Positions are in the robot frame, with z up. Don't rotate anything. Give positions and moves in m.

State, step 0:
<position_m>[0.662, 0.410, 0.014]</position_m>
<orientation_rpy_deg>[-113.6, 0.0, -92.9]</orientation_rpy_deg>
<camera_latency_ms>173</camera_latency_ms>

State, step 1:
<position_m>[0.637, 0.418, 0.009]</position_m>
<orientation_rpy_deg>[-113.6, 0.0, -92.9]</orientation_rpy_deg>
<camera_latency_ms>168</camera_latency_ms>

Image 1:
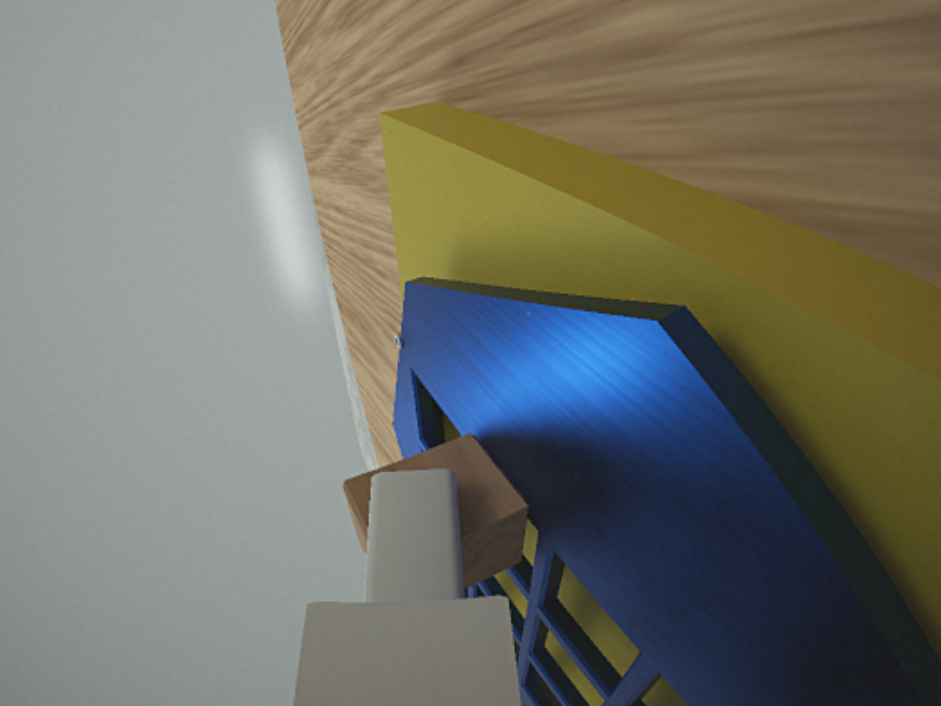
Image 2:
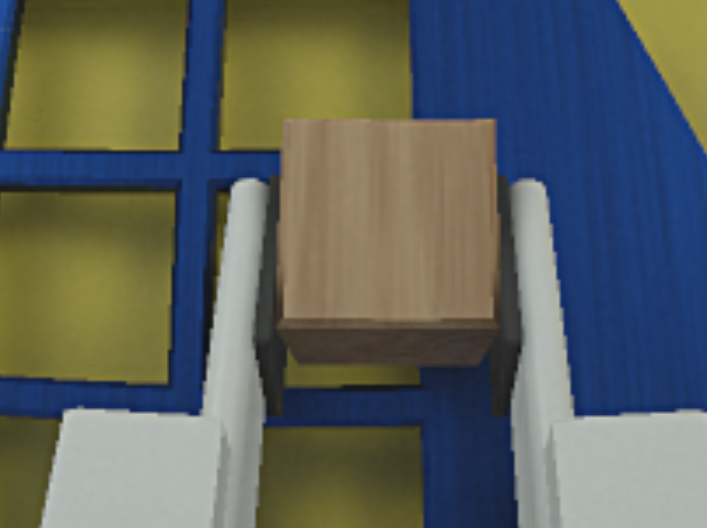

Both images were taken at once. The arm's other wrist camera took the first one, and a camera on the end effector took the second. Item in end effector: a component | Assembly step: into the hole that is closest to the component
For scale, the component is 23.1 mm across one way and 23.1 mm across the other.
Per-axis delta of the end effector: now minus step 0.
[-0.025, 0.008, -0.005]
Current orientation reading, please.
[-113.6, 0.0, -92.9]
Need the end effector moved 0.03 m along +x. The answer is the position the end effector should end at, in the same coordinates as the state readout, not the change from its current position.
[0.667, 0.418, 0.009]
